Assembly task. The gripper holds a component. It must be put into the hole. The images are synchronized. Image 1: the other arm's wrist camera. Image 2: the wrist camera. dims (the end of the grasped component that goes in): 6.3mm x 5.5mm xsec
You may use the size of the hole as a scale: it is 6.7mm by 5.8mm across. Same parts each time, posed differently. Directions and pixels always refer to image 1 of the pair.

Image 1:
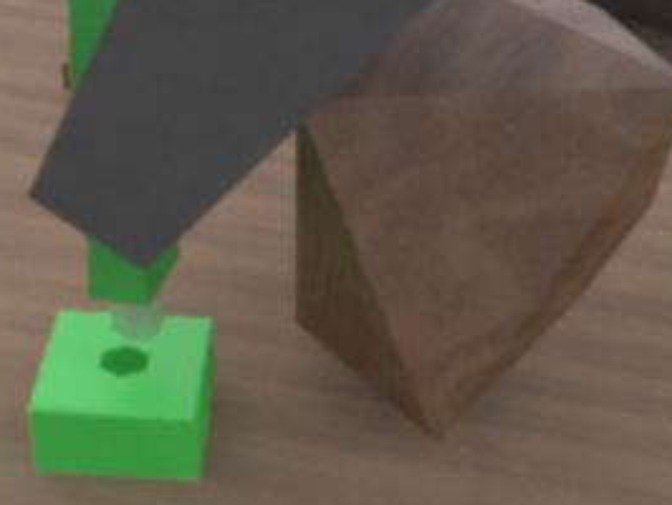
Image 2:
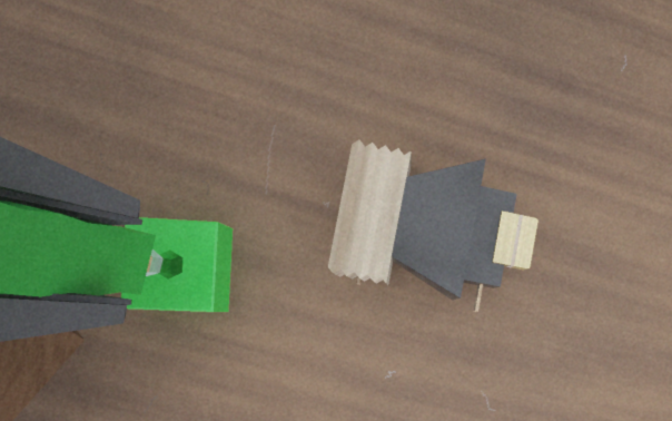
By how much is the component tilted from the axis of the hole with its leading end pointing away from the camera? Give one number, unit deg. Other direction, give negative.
-2

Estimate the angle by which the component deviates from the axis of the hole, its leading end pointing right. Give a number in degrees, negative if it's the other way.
0

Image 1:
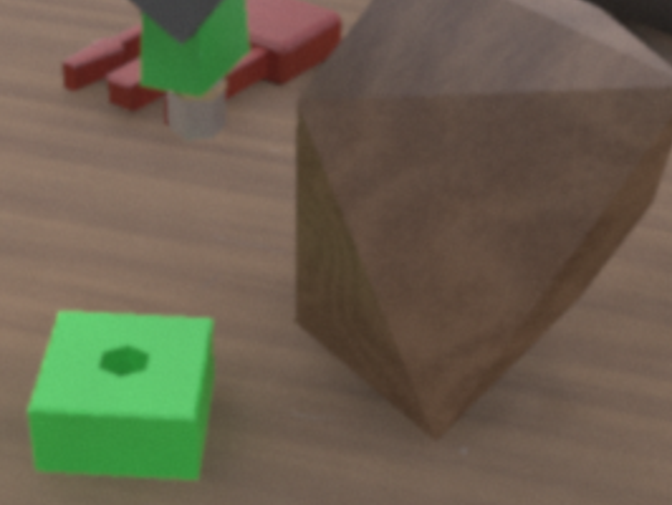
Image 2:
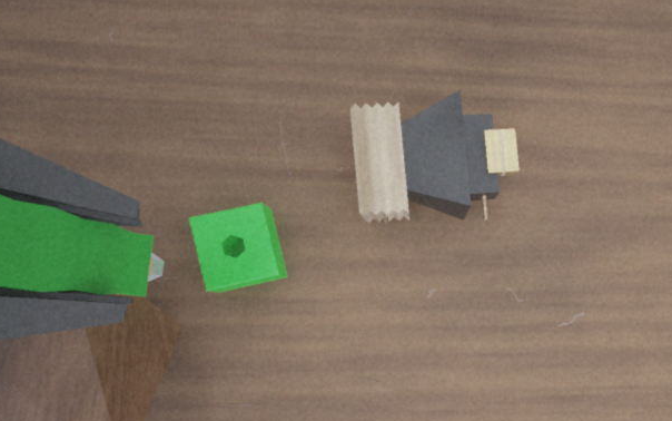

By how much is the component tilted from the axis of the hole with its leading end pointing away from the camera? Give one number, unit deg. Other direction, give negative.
0

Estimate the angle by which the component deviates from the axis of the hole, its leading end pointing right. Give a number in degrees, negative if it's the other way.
0

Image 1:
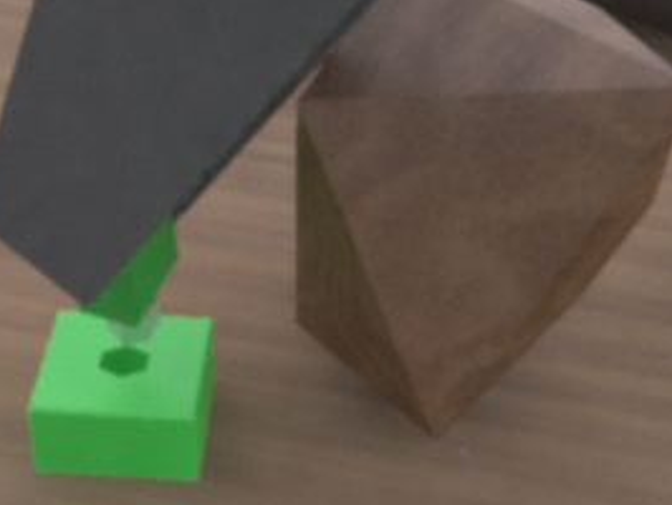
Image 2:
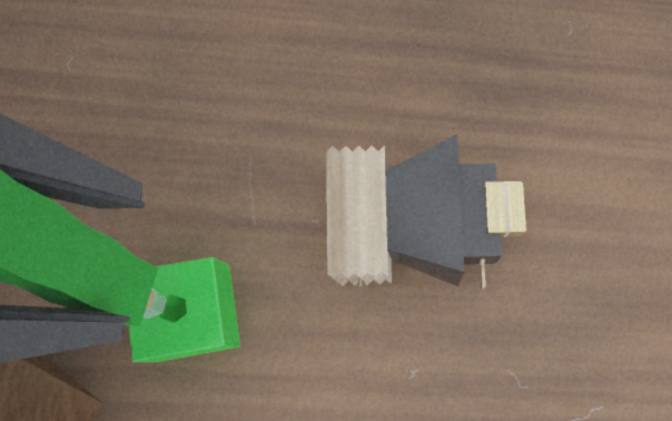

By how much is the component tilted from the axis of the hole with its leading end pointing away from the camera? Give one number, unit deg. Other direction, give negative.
11

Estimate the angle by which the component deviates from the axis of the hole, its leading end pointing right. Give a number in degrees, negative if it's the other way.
1

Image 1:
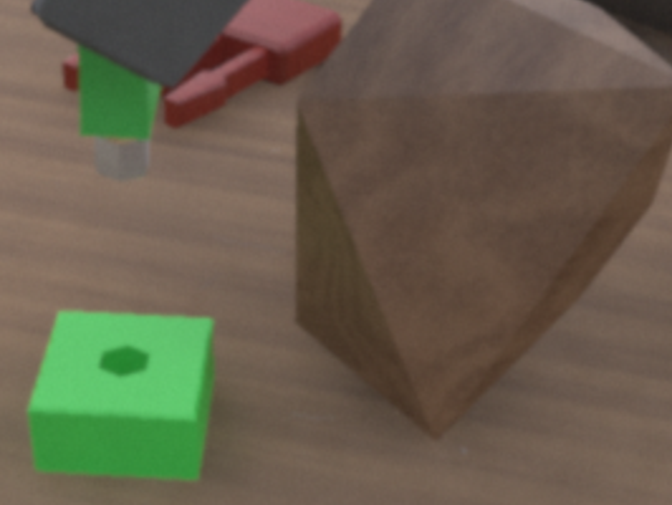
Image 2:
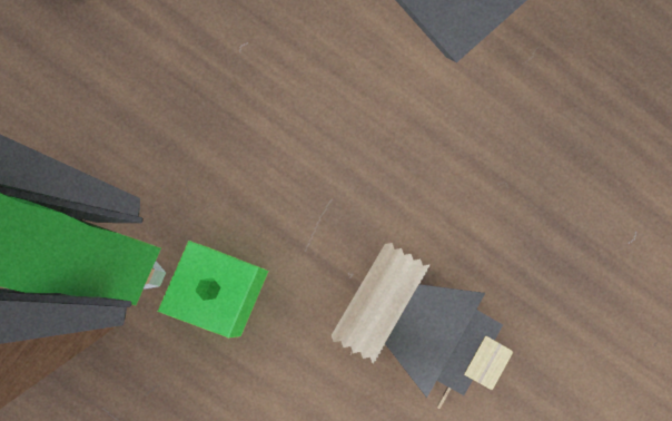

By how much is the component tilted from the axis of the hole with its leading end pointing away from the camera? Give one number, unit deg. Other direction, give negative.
3

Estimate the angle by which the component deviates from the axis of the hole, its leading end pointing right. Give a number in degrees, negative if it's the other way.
-2

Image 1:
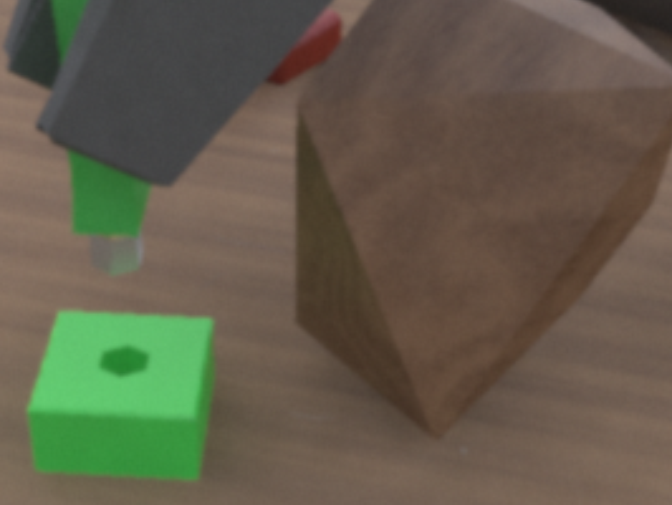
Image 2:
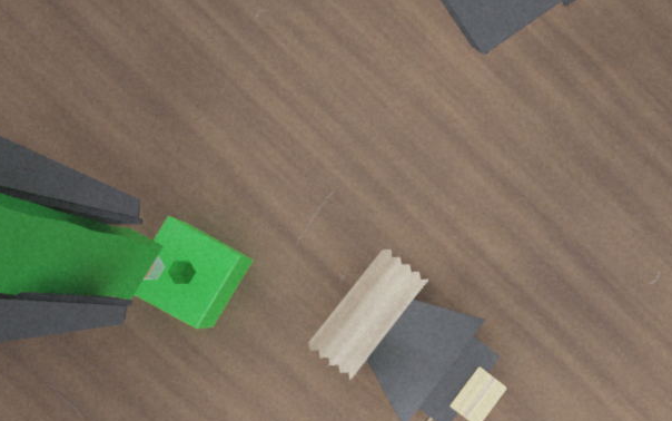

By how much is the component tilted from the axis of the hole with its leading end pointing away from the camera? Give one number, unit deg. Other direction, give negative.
0

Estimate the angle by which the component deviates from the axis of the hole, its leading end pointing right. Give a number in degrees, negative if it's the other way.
0
